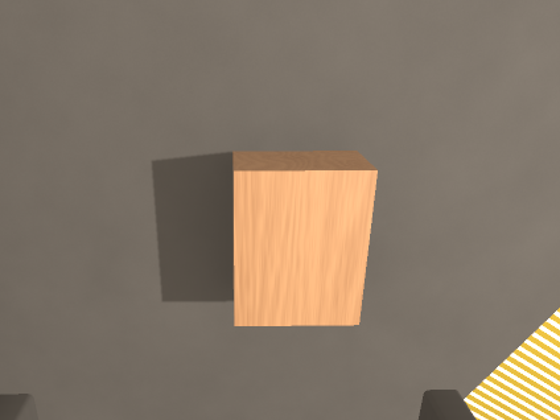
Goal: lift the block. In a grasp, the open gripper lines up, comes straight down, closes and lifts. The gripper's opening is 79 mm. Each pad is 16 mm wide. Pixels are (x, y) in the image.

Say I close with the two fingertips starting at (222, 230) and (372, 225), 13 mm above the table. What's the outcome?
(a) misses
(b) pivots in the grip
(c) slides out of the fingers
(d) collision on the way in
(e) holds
e
